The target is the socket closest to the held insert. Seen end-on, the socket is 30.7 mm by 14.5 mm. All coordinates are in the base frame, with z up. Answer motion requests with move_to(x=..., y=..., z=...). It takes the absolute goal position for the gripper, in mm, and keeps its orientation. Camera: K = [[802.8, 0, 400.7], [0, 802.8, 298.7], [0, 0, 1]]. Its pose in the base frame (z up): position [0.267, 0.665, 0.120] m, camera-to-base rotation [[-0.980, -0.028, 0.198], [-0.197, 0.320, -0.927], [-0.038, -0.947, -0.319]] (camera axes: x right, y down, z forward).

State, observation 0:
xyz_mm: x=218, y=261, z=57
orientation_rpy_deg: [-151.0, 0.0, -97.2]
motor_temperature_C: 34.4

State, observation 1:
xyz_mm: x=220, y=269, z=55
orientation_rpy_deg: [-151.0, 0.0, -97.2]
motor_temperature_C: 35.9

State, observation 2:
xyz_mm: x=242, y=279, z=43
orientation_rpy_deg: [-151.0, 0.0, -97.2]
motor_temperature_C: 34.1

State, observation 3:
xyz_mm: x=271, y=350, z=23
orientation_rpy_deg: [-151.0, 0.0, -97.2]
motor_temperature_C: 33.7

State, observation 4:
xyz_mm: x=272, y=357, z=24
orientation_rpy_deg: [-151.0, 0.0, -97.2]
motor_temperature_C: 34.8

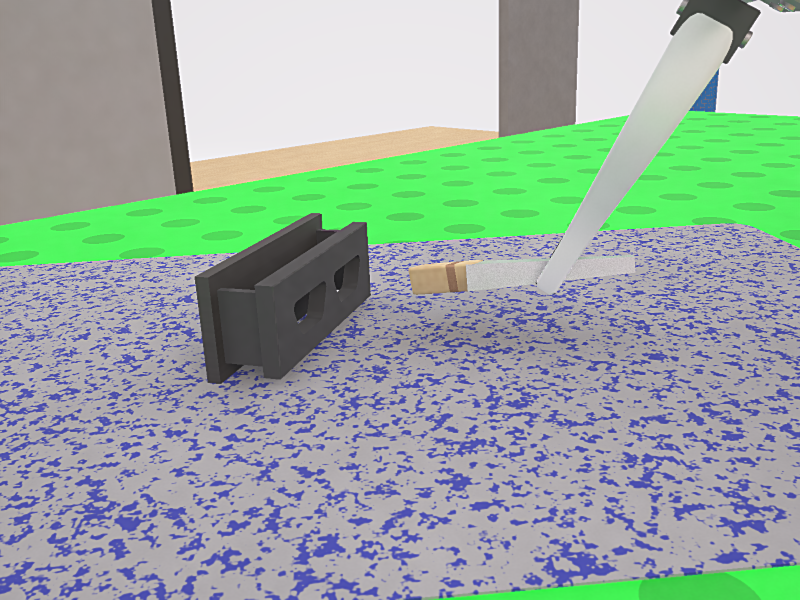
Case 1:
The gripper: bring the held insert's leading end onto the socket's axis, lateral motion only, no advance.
move_to(x=272, y=353, z=21)
